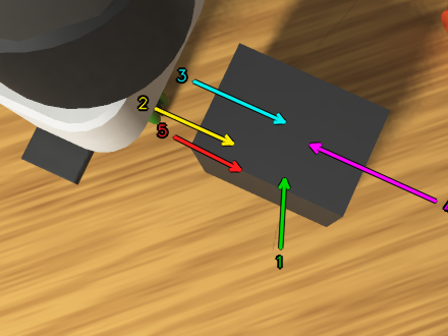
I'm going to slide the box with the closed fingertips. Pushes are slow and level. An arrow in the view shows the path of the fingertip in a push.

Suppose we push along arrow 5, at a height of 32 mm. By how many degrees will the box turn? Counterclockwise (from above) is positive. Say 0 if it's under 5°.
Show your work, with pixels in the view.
The push goes from (175, 137) to (239, 169).
In the view, it goes mostly right.
The center of mass is at (287, 144).
The push's line passes below the center of mass.
Pushing right, below the center of mass, turns it counterclockwise.
Answer: 14
